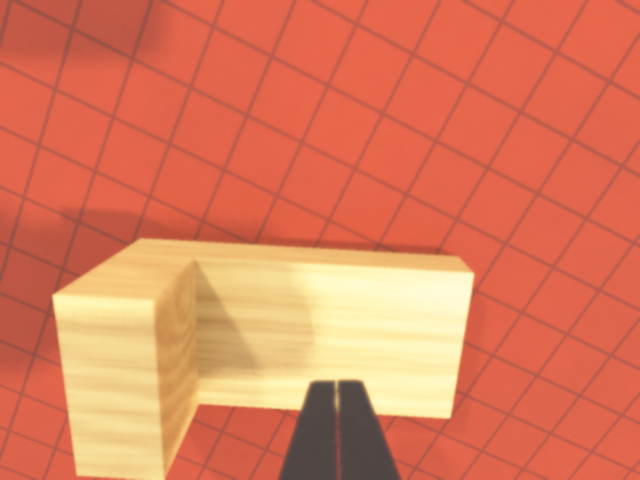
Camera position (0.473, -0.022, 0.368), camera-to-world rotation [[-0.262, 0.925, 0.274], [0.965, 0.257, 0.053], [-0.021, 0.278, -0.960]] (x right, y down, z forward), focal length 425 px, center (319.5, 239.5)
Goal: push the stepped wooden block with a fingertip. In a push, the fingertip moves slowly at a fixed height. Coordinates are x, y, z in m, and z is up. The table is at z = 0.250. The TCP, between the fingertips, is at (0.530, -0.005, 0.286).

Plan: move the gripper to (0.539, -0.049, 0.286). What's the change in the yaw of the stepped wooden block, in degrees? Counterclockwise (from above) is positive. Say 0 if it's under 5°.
0

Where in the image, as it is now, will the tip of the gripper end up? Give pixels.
(139, 378)

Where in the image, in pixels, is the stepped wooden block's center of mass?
(253, 336)

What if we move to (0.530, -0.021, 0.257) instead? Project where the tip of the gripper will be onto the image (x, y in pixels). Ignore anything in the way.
(280, 317)

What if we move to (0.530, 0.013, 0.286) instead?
(410, 410)

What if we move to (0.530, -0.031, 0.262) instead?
(245, 316)
